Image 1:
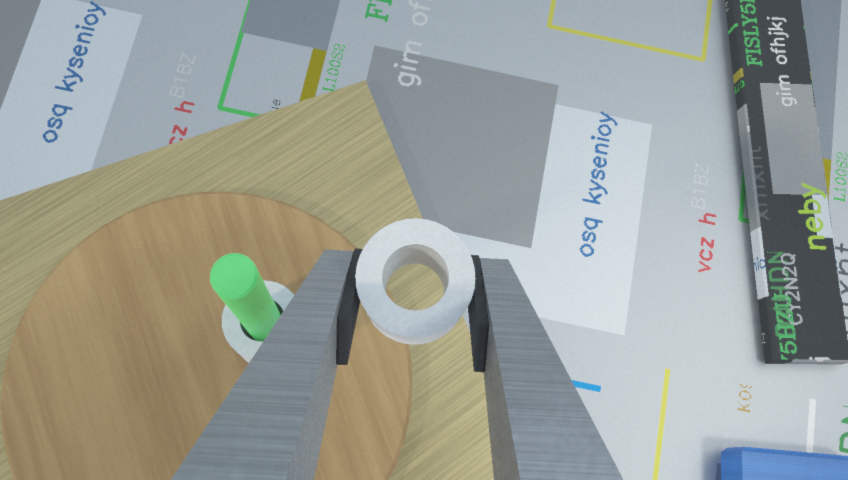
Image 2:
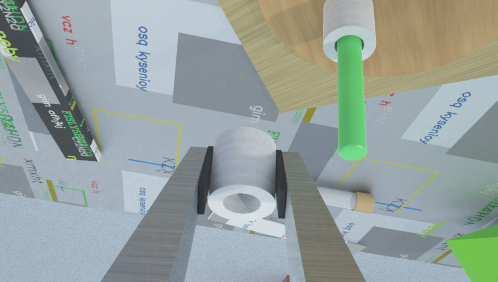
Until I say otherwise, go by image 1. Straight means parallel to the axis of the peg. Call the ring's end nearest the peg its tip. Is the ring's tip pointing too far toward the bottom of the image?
No

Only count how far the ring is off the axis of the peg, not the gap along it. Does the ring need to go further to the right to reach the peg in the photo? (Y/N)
N

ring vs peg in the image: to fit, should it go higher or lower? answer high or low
high

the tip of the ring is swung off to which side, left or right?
right

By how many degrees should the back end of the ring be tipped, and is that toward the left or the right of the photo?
3°, toward the right.

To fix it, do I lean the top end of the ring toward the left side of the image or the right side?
Right side
